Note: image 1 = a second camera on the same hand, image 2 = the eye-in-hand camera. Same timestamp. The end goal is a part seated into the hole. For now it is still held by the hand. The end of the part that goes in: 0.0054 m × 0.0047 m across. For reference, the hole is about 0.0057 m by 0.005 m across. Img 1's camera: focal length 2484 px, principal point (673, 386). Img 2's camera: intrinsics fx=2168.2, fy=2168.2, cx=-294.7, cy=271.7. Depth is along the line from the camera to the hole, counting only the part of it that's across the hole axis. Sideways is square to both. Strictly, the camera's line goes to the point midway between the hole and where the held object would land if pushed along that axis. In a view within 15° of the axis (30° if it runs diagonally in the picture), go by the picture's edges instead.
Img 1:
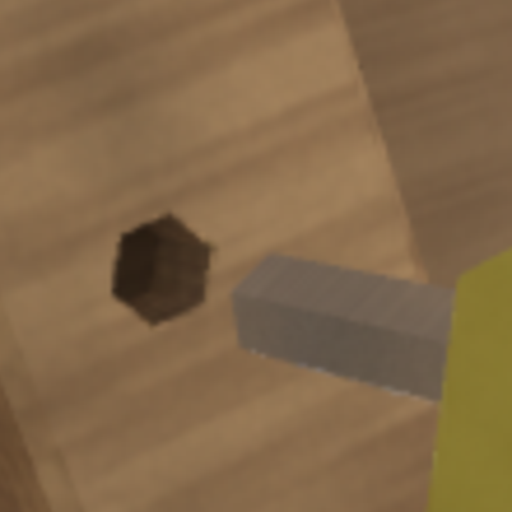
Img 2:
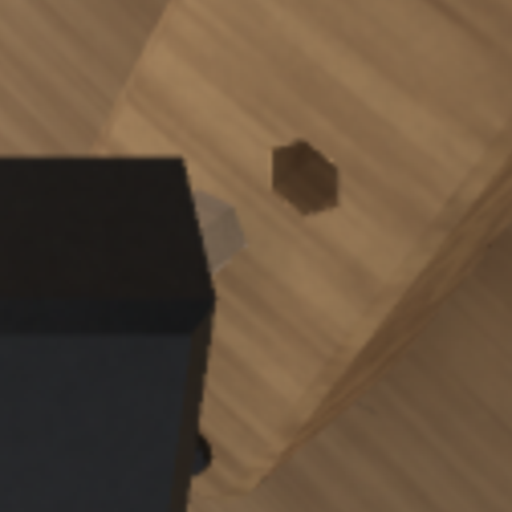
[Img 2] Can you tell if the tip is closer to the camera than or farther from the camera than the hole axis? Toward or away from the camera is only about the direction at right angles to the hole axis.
Closer
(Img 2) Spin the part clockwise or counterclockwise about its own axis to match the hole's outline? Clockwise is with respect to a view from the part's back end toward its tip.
Clockwise
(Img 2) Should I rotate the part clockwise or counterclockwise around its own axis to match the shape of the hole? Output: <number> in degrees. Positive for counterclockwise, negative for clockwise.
-20
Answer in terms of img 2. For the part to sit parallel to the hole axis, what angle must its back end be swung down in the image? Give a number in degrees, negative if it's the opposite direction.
0
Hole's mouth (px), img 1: (164, 270)
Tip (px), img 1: (276, 307)
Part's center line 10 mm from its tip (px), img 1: (381, 332)
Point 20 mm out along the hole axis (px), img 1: (360, 315)
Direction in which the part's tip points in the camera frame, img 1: [-0.59, -0.14, 0.80]
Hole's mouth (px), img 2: (302, 179)
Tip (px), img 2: (213, 225)
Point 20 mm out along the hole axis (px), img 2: (118, 318)
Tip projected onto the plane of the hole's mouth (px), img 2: (301, 160)
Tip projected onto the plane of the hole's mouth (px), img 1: (185, 286)
